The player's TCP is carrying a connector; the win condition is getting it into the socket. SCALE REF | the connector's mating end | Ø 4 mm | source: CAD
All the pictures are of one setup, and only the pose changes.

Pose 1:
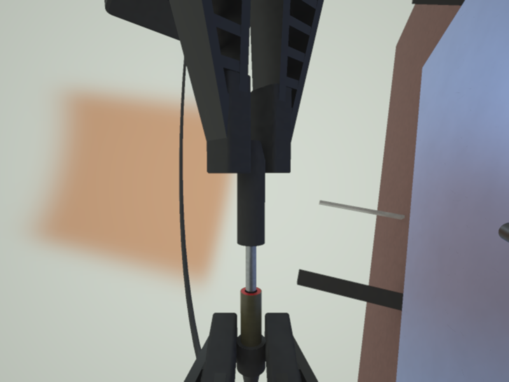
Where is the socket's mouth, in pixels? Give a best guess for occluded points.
[251, 290]
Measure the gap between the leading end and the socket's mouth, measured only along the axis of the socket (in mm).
0.2 mm

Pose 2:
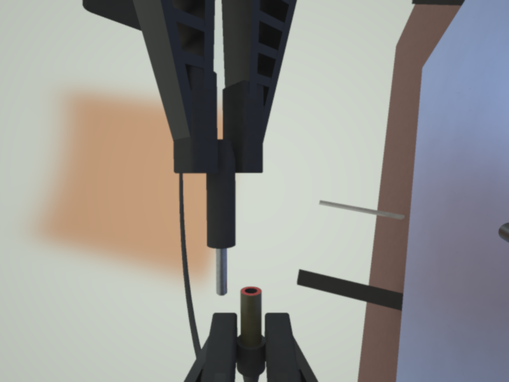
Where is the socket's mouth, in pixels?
[251, 290]
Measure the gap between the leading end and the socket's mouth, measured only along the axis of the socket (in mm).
0.1 mm

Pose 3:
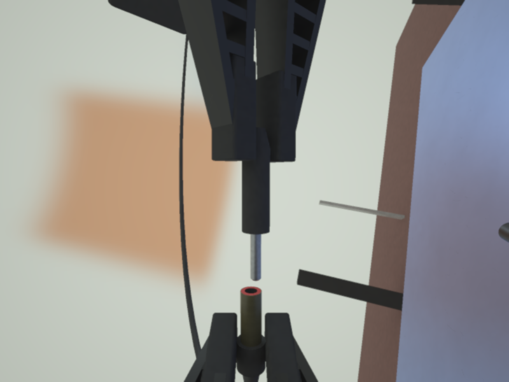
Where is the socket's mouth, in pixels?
[251, 290]
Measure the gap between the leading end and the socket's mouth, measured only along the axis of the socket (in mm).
4.4 mm
